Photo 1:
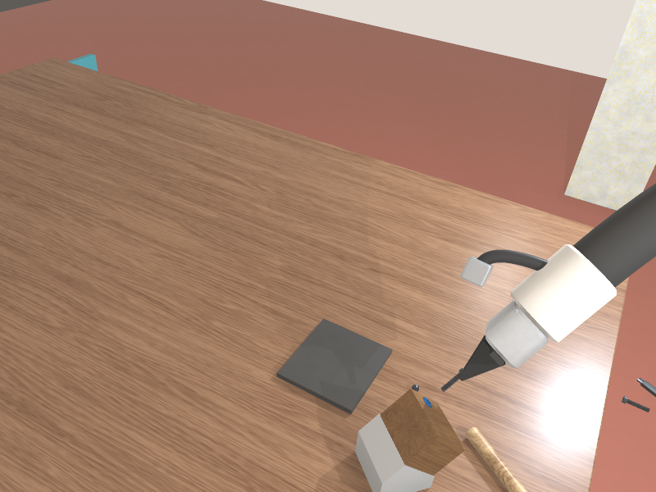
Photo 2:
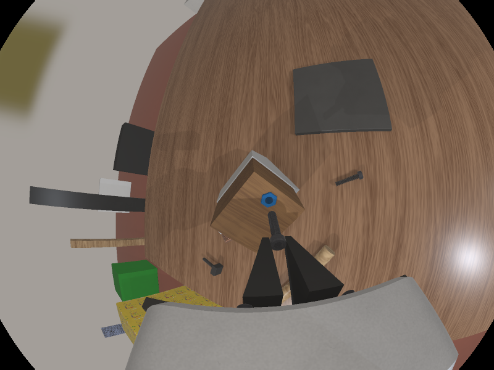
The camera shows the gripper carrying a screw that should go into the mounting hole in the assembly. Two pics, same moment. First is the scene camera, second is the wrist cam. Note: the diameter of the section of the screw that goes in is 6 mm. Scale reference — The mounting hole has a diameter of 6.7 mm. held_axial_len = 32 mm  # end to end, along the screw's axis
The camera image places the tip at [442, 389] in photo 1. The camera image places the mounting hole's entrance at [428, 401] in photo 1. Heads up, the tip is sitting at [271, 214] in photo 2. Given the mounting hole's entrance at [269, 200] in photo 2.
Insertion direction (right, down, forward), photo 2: [0.01, -0.38, 0.92]
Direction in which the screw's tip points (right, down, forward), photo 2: [0.01, -0.38, 0.92]
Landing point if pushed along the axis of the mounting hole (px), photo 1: [428, 401]
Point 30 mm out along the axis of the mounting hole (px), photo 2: [273, 221]
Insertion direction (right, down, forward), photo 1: [-0.70, 0.68, 0.22]
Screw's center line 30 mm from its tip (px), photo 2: [277, 242]
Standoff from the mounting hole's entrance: 21.0 mm
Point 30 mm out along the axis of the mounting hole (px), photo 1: [448, 384]
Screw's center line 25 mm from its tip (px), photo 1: [459, 375]
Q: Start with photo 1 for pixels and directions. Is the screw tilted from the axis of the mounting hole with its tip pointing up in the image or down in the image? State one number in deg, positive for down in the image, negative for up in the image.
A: 0
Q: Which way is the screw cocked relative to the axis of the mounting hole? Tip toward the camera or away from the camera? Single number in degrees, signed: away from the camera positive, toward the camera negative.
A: 0
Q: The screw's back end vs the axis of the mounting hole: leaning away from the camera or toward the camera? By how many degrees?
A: 0 degrees
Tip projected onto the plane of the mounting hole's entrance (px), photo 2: [268, 200]
